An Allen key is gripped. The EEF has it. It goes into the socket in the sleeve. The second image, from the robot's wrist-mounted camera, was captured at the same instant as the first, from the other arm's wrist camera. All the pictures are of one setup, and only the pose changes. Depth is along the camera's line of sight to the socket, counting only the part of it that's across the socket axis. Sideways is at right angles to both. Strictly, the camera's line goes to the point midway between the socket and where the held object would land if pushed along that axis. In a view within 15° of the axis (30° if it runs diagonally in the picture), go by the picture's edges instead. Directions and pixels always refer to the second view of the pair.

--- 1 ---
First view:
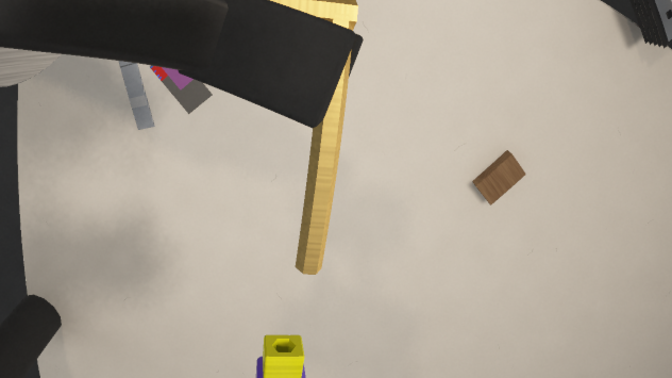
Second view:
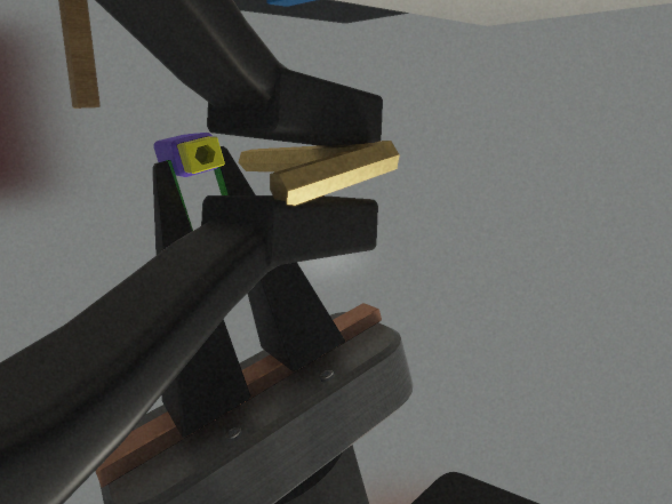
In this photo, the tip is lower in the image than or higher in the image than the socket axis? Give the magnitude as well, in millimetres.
1.1 mm lower
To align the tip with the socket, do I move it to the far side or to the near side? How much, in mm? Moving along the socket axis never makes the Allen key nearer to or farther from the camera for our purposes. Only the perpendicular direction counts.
4.0 mm to the near side
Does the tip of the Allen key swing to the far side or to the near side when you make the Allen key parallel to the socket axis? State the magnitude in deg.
2.3 degrees to the far side
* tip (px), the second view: (248, 160)
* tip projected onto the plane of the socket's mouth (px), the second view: (218, 158)
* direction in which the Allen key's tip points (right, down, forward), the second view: [-0.64, -0.01, 0.77]

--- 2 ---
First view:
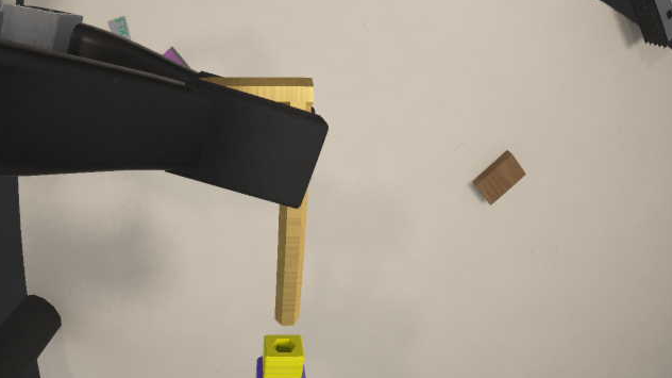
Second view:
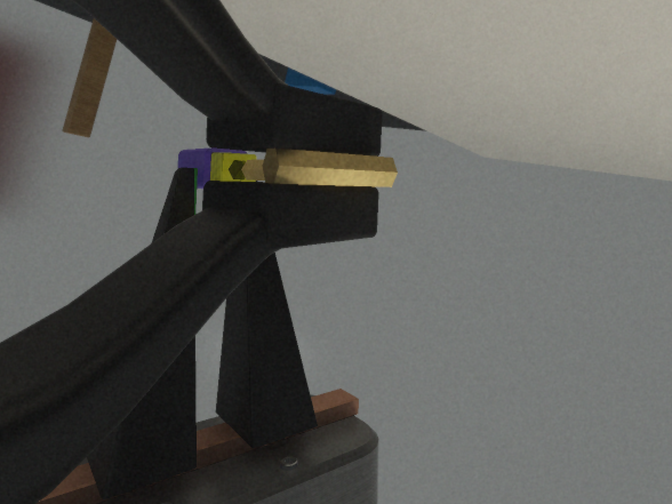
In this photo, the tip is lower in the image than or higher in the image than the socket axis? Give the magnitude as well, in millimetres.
0.1 mm higher
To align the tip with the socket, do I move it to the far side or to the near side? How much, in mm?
0.0 mm
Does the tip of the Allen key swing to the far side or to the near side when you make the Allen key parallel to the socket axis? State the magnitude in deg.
1.5 degrees to the near side
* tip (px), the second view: (251, 170)
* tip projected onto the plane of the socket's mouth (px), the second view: (239, 169)
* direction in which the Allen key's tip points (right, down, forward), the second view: [-0.62, 0.00, 0.78]

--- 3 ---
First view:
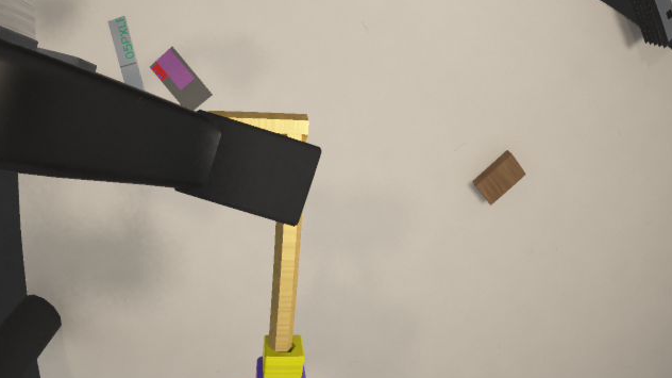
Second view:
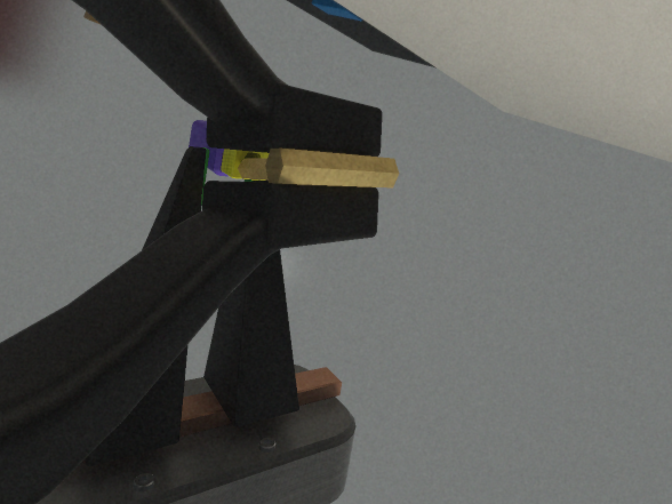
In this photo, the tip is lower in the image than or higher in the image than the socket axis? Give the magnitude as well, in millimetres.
1.9 mm lower
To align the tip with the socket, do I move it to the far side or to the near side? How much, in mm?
0.5 mm to the far side
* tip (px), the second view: (247, 168)
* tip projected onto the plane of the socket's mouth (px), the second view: (247, 168)
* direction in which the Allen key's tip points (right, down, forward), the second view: [-0.64, -0.01, 0.77]

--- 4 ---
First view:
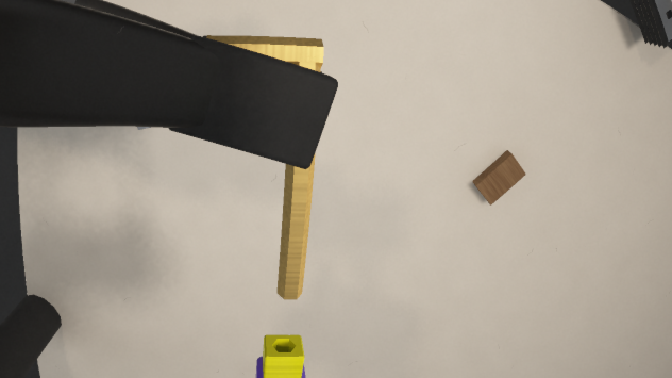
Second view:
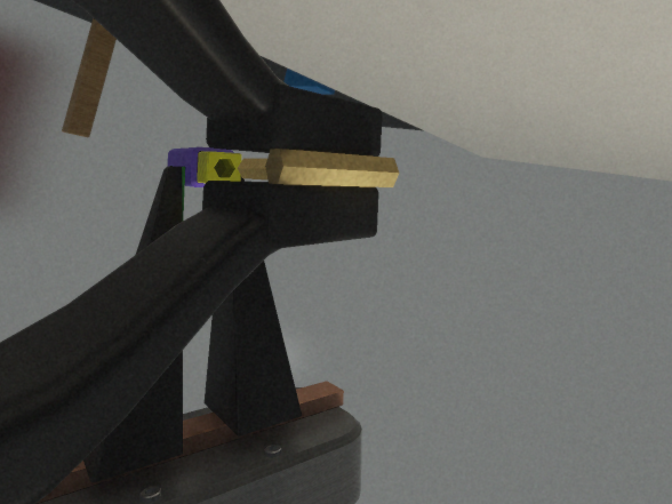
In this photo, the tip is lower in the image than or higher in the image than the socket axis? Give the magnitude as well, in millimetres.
0.0 mm
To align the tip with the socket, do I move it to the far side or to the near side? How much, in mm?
0.0 mm
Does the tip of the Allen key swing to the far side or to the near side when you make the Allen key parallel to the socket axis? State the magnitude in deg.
0.0 degrees
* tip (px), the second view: (247, 168)
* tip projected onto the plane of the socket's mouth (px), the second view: (224, 168)
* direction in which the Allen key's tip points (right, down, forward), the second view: [-0.64, -0.01, 0.77]

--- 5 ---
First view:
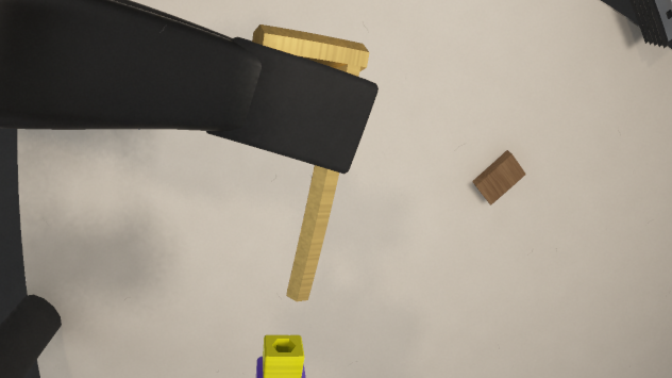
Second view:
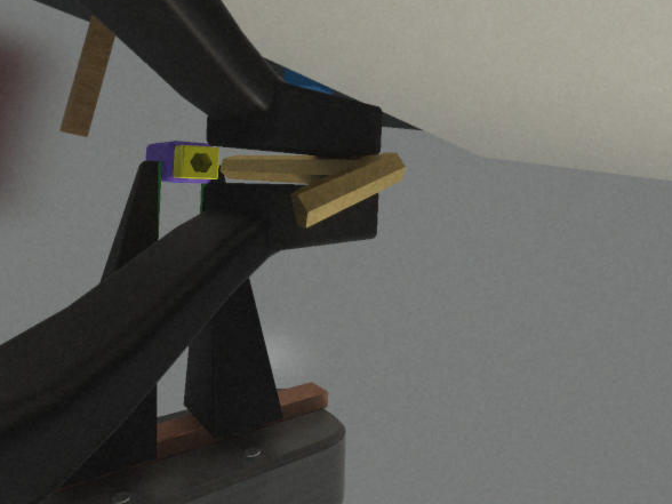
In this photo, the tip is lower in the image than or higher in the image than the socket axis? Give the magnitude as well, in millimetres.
1.2 mm lower
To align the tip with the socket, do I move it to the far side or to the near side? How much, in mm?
1.8 mm to the near side
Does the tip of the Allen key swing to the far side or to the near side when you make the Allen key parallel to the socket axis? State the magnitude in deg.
6.7 degrees to the far side
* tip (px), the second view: (230, 167)
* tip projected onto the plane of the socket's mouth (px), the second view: (207, 166)
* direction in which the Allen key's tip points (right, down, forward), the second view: [-0.73, -0.01, 0.69]

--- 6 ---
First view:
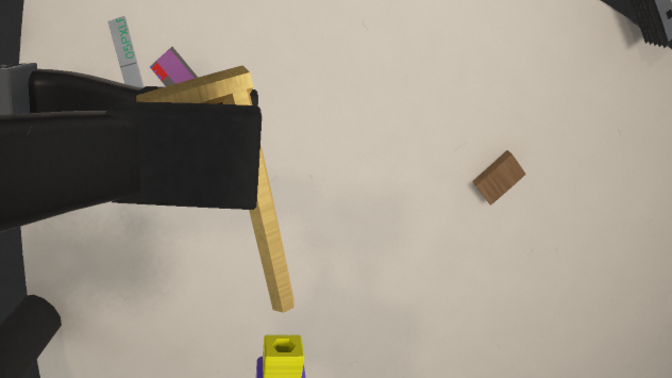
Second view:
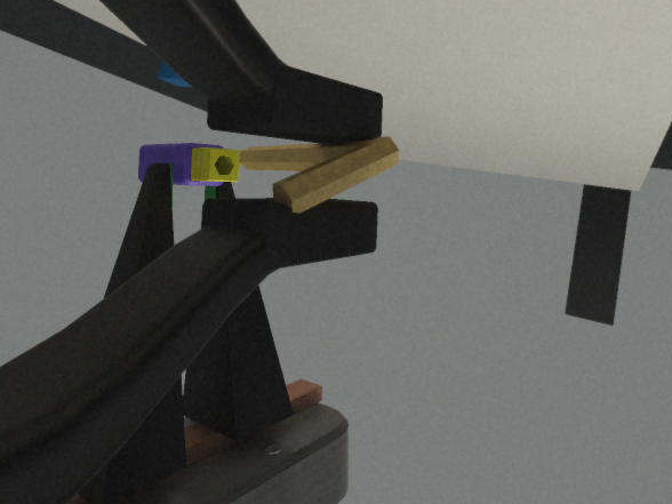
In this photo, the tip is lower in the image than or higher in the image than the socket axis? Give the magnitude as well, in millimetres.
1.9 mm higher
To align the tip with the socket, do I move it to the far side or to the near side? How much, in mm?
0.7 mm to the far side
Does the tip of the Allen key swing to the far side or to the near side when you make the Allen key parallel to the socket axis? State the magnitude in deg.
14.1 degrees to the near side
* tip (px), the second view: (248, 158)
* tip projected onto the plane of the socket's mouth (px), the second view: (222, 158)
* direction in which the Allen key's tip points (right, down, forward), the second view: [-0.64, -0.01, 0.77]
